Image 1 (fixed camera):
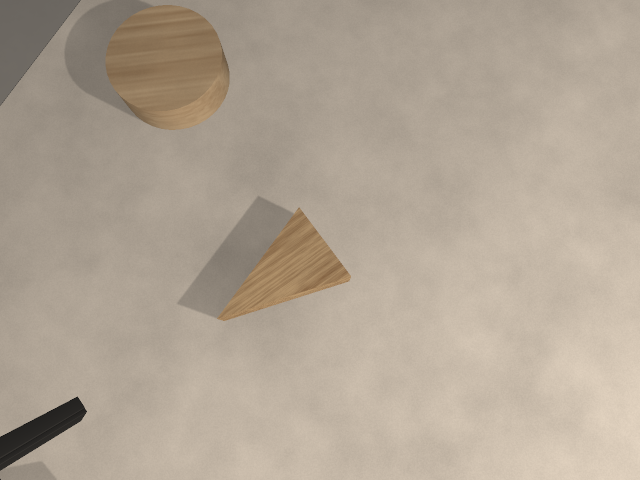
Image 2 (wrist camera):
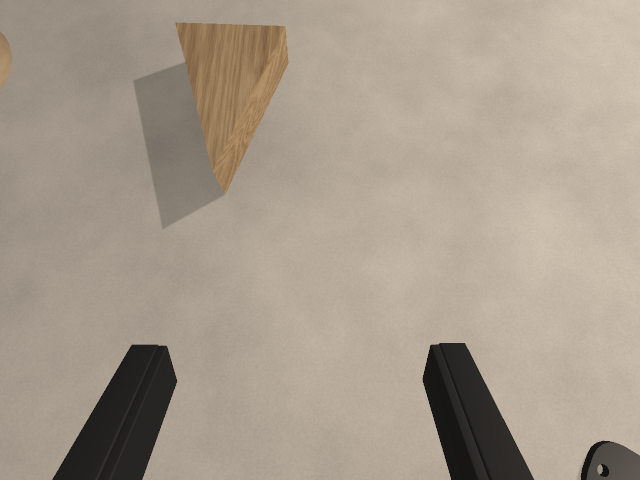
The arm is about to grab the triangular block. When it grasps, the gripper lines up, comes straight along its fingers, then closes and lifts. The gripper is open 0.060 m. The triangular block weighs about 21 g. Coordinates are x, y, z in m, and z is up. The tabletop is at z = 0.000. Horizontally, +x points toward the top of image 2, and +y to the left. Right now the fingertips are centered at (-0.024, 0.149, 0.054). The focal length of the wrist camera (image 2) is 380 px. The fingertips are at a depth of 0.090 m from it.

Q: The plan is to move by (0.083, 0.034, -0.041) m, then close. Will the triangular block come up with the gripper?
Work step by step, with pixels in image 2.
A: Open fingertips: (147, 147) and (295, 148)
Their height above the table: 0.013 m
Way in: clear.
The fingers overlap it by 0.017 m from their tips.
Width at the pads: 0.011 m
Once gripped, the pads press on it about 20° from head-on.
Weight: about 21 g
Center of mass: (230, 86)
The pads can hold that.
Answer: Yes.

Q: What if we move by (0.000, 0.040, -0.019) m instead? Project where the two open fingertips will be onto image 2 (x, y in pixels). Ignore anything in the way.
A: (53, 362) and (266, 361)

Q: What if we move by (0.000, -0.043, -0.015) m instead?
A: (347, 362) and (562, 361)

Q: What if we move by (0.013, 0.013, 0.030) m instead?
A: (41, 283) and (392, 282)
